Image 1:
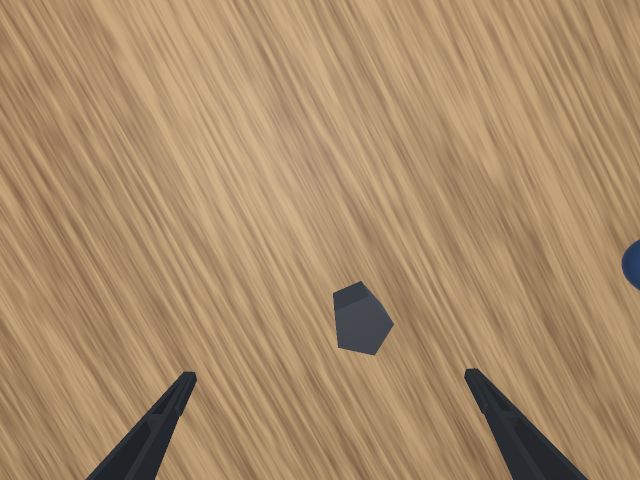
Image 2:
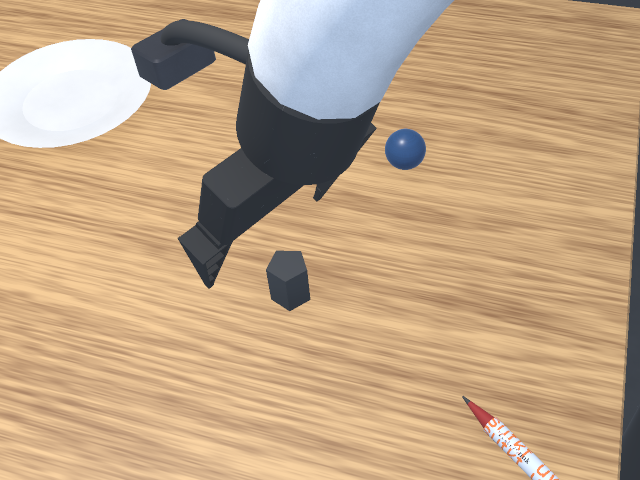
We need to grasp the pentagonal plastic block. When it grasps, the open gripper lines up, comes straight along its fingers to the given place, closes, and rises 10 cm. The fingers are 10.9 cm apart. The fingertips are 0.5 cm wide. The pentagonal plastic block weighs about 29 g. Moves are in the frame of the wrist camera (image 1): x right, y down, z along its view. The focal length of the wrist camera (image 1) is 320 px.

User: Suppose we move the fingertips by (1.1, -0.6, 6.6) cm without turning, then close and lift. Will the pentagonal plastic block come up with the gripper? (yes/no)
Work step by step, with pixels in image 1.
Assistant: Open fingertips: (255, 320) and (433, 318)
Their height above the table: 2.5 cm
Way in: clear.
The fingers overlap it by 1.9 cm from their tips.
Width at the pads: 2.9 cm
Once gripped, the pads press on it about 20° from head-on.
Weight: about 29 g
Center of mass: (358, 315)
The pads can hold that.
Answer: yes

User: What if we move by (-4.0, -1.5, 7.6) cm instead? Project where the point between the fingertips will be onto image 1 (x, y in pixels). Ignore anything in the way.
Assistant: (263, 301)

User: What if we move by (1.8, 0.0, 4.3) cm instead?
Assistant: (359, 341)
